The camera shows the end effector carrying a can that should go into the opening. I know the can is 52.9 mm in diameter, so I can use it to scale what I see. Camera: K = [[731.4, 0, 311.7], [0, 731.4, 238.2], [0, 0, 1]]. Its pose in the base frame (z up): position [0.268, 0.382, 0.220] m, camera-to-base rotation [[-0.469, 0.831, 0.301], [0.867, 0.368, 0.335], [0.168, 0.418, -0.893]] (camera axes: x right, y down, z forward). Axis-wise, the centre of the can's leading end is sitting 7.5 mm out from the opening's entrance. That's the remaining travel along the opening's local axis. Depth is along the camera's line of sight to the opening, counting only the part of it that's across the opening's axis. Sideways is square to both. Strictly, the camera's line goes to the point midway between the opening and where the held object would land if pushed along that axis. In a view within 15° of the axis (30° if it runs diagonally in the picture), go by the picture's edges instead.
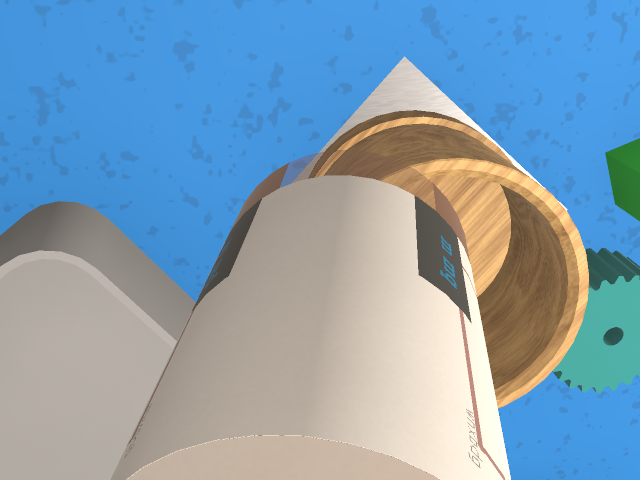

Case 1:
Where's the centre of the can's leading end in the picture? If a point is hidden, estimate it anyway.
[347, 258]

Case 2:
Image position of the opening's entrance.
[449, 297]

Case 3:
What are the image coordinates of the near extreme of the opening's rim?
[408, 186]

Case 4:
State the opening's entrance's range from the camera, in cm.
18.0 cm

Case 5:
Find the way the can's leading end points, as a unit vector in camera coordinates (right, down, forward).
[0.11, -0.44, 0.89]

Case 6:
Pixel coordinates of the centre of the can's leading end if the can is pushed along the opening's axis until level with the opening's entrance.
[345, 248]

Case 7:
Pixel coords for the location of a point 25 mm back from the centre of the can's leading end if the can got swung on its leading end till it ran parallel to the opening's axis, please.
[356, 300]

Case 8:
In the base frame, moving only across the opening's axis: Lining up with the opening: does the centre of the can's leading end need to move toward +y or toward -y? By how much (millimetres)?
27.6 mm +y

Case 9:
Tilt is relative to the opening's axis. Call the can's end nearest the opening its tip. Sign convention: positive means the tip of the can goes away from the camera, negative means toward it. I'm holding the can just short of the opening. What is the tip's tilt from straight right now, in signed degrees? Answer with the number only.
-5

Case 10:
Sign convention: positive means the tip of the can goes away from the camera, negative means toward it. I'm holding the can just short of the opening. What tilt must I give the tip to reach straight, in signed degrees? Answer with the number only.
5

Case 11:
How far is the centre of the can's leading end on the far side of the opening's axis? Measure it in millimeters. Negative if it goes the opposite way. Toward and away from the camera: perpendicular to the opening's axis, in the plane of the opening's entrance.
-21.0

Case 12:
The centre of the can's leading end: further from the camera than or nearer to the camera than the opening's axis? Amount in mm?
21.0 mm nearer

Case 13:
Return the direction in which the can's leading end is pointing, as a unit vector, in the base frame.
[-0.14, 0.23, -0.96]

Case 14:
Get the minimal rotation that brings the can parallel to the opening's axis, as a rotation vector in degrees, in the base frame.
[-2, -11, -2]

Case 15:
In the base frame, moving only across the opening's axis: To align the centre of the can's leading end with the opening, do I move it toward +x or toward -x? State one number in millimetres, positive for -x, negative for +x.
0.6

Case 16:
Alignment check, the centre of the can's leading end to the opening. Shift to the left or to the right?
right

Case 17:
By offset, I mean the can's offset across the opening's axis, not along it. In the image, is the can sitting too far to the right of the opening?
No

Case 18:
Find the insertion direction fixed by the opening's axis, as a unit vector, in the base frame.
[0.05, 0.19, -0.98]

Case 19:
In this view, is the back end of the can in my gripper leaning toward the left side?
Yes

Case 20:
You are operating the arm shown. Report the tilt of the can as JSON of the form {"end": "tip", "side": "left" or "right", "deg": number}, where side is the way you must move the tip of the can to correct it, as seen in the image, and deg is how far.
{"end": "tip", "side": "left", "deg": 10}
